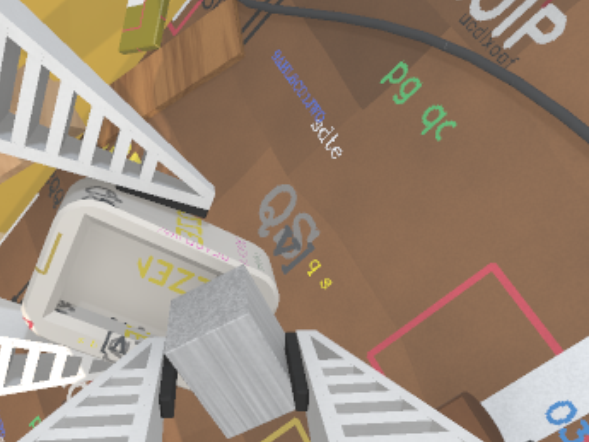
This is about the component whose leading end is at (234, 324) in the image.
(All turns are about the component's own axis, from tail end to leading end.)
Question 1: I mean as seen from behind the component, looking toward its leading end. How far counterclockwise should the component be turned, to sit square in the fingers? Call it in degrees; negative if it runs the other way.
-26.4
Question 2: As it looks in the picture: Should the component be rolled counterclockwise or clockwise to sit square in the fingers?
clockwise
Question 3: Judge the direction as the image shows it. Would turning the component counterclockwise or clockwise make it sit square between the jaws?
clockwise
